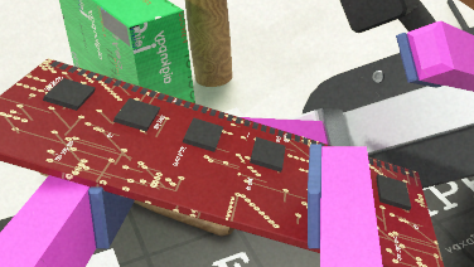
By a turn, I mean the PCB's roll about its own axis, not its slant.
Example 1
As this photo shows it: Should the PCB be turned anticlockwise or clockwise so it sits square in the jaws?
Anticlockwise
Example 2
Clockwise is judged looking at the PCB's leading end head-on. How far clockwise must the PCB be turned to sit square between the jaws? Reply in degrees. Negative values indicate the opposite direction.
19
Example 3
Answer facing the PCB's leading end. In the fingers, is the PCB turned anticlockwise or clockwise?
Anticlockwise
